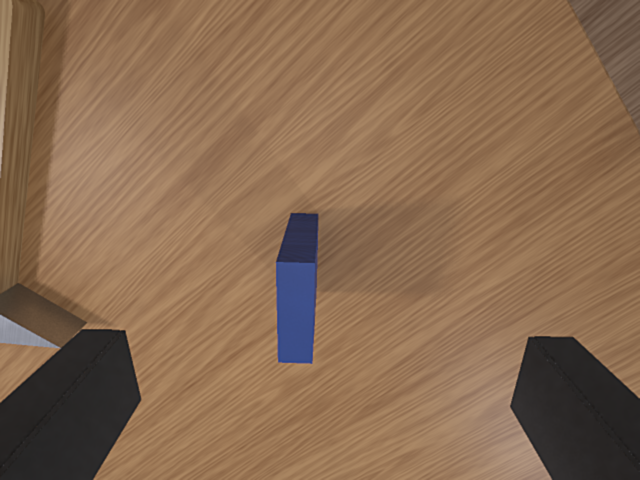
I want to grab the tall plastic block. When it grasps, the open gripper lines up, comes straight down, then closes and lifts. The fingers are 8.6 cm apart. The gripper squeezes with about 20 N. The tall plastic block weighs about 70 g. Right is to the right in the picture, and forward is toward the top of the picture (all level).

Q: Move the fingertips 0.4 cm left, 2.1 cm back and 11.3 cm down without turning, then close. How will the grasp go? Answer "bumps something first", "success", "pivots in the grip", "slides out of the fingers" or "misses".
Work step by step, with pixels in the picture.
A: Open fingertips: (238, 250) and (400, 252)
Their height above the table: 4.8 cm
Way in: clear.
The fingers overlap it by 2.6 cm from their tips.
Width at the pads: 2.2 cm
Once gripped, the pads press on it head-on.
Weight: about 70 g
Center of mass: (300, 279), 2.3 cm horizontally from the middle of where it's gripped
The pads can hold that.
Answer: success
